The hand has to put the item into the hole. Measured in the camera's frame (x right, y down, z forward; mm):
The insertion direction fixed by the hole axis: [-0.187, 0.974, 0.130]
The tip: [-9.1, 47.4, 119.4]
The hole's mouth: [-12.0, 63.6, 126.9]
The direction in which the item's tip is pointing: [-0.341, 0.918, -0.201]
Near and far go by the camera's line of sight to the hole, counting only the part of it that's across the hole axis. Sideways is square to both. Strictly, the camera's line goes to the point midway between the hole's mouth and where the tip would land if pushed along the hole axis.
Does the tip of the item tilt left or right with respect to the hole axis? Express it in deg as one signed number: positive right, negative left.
-9

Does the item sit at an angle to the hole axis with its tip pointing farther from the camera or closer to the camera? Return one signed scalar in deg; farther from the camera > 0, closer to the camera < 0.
-19

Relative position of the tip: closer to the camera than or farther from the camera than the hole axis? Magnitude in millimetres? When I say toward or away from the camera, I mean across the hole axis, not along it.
closer, 5.3 mm

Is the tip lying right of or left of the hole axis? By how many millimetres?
left, 0.2 mm
